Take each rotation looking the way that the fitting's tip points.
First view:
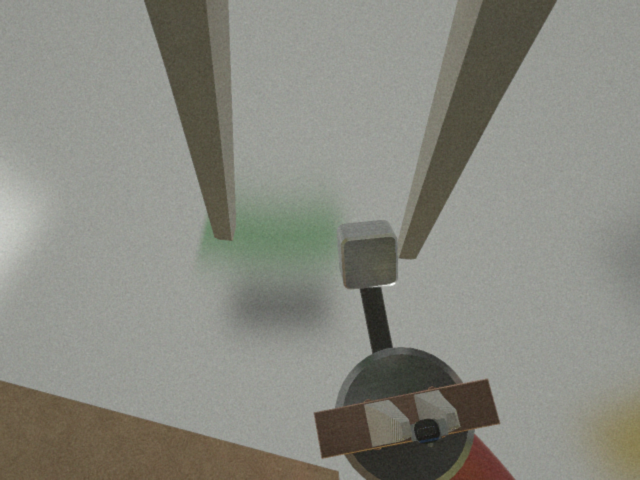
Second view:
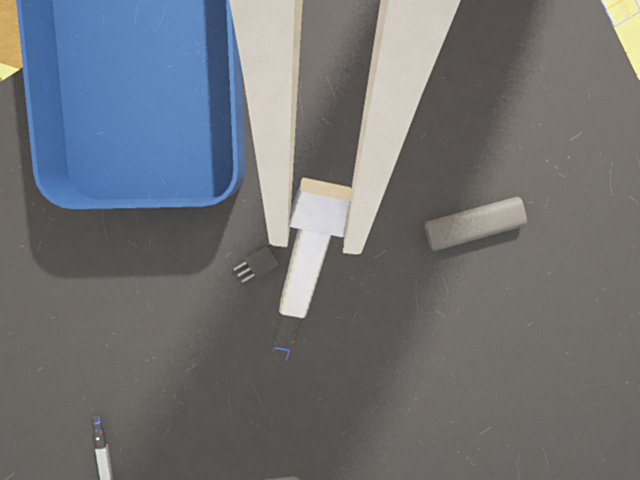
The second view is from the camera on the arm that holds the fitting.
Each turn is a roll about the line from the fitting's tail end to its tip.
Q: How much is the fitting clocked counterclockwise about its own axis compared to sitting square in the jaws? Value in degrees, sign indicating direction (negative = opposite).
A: 0
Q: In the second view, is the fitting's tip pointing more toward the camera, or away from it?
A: Away
